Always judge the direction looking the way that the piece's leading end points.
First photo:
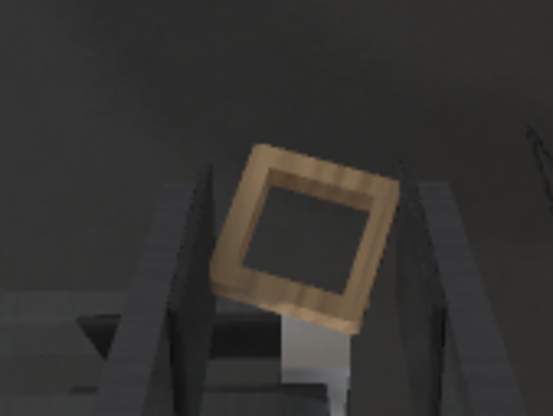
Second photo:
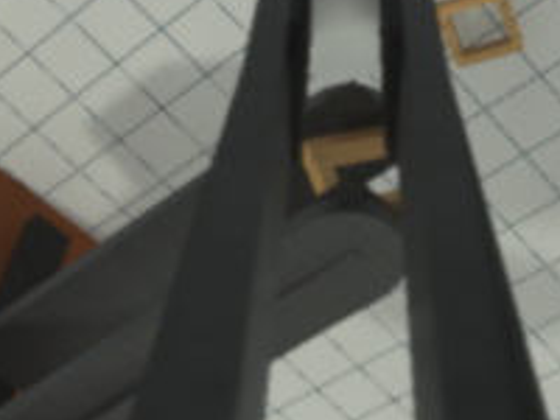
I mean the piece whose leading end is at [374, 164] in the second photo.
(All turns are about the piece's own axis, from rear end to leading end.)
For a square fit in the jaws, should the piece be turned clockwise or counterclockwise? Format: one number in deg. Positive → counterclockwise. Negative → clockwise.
18
